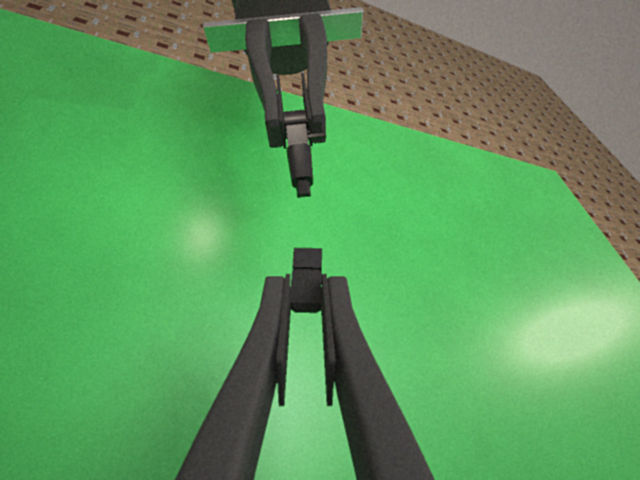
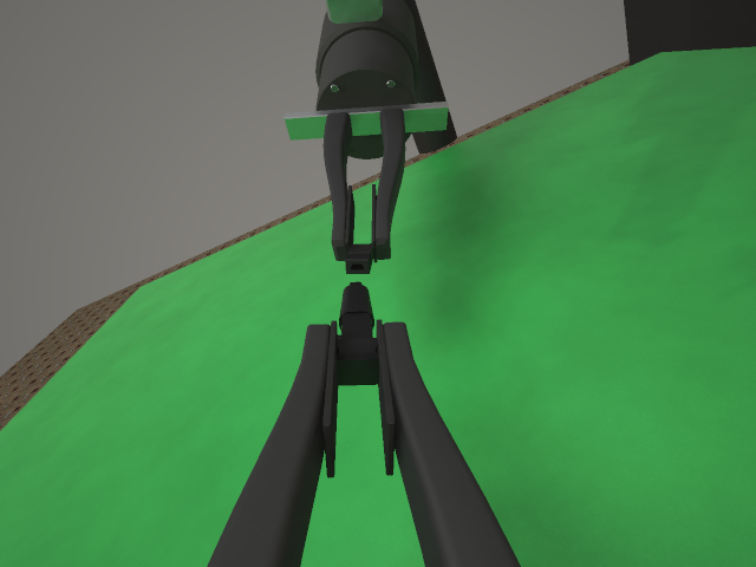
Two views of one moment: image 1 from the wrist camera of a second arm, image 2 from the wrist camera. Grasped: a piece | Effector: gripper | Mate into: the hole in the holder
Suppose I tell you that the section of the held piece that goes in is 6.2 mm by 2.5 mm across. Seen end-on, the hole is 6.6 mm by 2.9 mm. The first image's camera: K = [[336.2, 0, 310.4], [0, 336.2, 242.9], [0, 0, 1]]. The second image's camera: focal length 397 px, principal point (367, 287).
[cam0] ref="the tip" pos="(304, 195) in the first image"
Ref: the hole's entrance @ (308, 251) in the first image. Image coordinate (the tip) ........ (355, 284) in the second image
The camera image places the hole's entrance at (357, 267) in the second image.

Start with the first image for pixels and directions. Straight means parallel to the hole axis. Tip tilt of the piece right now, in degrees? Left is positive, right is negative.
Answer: -7°
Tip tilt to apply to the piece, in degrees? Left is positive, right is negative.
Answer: +7°
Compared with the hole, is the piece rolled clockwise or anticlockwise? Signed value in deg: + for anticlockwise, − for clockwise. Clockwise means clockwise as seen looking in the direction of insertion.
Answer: -2
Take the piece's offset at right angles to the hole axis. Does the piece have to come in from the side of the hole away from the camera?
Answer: No
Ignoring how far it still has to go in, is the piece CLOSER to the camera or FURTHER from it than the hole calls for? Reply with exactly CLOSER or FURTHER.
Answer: CLOSER
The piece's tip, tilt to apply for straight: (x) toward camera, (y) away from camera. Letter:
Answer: y
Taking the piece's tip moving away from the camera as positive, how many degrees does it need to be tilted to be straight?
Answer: 3°
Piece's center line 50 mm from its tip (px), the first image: (295, 121)
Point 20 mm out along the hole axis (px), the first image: (310, 210)
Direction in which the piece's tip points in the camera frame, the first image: [0.10, 0.82, -0.56]
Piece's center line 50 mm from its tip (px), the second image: (357, 365)
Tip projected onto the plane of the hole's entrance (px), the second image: (362, 261)
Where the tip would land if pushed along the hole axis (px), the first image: (300, 247)
